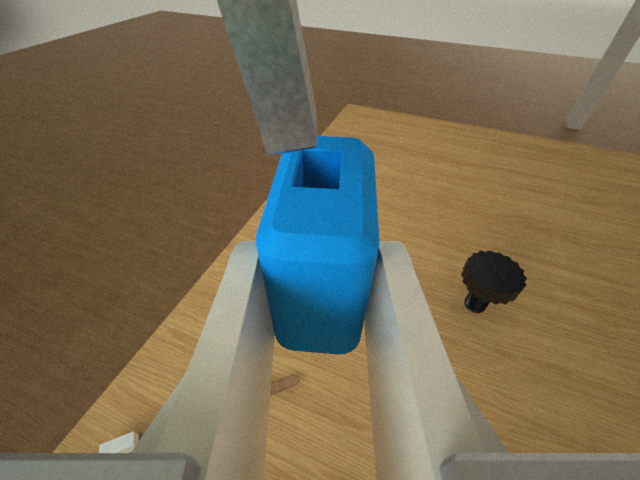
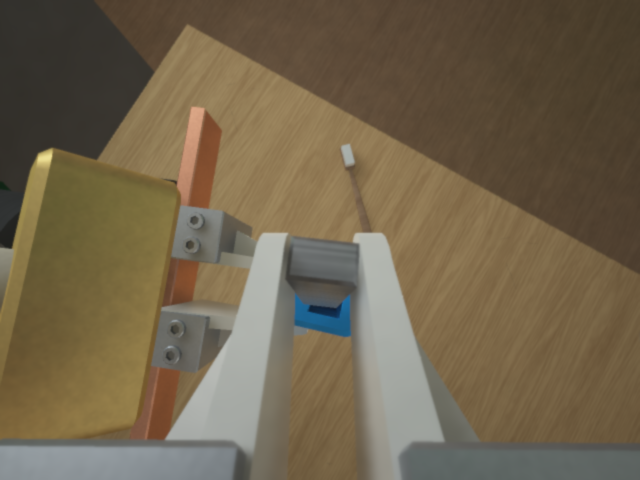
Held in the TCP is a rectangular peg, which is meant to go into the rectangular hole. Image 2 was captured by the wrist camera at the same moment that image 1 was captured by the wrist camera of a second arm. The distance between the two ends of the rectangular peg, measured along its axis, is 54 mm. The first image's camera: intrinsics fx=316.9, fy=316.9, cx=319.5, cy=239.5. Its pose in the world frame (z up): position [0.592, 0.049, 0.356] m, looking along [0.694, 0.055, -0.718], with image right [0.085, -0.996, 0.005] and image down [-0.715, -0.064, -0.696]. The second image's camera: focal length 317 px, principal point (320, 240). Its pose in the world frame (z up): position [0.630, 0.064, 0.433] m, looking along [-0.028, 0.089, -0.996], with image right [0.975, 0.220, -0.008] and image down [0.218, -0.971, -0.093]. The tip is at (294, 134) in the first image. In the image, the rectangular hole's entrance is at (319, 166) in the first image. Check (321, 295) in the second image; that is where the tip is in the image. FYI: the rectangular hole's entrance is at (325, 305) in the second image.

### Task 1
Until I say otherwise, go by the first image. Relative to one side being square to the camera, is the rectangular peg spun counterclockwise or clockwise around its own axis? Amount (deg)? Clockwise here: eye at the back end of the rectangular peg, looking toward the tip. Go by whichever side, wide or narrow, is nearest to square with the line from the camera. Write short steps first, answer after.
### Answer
Across its tip, its midline runs from (275, 137) to (313, 131)
Square to the camera, that would run from (275, 138) to (312, 129)
So it's rolled about 9° clockwise
Final answer: 9° clockwise

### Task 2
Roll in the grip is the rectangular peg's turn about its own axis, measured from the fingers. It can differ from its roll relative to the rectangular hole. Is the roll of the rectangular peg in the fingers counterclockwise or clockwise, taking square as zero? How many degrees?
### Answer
6° clockwise

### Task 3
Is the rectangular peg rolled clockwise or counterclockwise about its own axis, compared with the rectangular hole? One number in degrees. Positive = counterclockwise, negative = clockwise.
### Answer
6

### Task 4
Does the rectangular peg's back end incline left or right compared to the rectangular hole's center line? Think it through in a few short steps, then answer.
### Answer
Tip at (294, 134)
10 mm back along its center line: (274, 51)
If it were straight, that would be at (289, 49)
The difference has a component of 15.3 px left
At about 9.06 px/mm, that's 15.3 / 9.06 = 1.7 mm
Its back end leans asin(1.7 / 10) = 10° that way, so its tip points right
Final answer: left

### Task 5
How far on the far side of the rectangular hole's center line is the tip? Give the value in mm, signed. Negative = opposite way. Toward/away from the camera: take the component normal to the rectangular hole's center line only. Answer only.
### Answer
-1.8

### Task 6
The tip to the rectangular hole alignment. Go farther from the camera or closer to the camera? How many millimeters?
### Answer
1.8 mm farther

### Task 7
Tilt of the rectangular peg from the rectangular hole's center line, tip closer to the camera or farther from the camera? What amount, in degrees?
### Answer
0°
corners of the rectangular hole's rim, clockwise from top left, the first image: (301, 148), (341, 150), (339, 188), (292, 185)
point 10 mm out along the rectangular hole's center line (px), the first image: (319, 100)
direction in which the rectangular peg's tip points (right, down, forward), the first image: [0.17, 0.68, 0.72]
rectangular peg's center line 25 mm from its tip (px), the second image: (321, 285)
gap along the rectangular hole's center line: 6.3 mm
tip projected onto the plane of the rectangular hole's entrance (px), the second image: (321, 294)
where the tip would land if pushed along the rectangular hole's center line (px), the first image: (296, 174)

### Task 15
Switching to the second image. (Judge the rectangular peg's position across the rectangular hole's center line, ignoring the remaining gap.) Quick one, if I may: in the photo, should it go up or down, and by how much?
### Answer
Down, 3.5 mm
